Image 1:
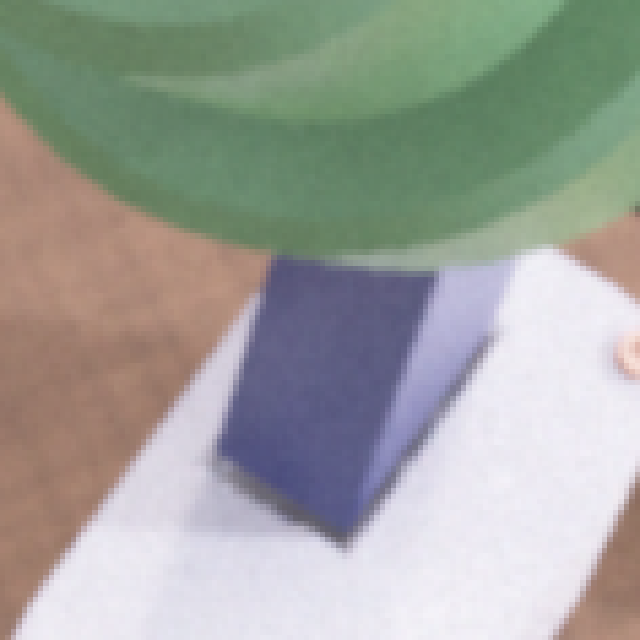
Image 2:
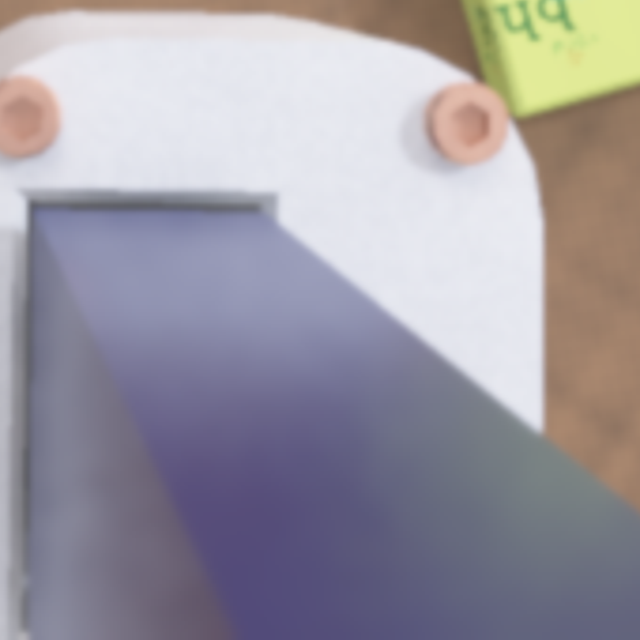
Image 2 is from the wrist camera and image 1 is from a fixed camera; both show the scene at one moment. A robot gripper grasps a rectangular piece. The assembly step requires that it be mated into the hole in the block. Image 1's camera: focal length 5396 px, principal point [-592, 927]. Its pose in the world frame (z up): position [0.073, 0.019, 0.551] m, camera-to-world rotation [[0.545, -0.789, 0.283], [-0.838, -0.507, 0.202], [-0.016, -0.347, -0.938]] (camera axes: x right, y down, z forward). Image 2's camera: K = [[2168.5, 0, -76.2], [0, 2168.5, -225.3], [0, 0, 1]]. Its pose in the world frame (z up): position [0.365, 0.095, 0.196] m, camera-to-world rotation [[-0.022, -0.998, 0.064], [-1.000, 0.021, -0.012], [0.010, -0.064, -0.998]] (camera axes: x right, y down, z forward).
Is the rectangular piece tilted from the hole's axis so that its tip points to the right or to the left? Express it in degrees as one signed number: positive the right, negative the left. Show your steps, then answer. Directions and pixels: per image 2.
Tip at [145, 422]
30 mm back along its center line: [208, 549]
If it were straight, that would be at [206, 549]
The difference has a component of 2.3 px to the right
At about 17.98 px/mm, that's 2.3 / 17.98 = 0.1 mm
Its tail end leans asin(0.1 / 30) = 0° that way
Final answer: 0
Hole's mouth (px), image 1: [351, 397]
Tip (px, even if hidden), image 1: [353, 391]
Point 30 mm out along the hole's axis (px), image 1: [395, 263]
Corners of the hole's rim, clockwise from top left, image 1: [358, 250], [494, 331], [343, 546], [206, 462]
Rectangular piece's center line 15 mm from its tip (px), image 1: [375, 326]
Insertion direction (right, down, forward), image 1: [0.02, 0.35, 0.94]
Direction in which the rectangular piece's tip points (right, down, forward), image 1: [0.01, 0.34, 0.94]
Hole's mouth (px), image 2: [143, 420]
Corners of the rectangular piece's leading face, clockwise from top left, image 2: [49, 224], [245, 227], [243, 623], [44, 620]
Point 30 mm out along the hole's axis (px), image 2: [203, 544]
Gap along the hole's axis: 1.2 mm
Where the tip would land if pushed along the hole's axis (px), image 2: [143, 418]
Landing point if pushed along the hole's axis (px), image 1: [351, 396]
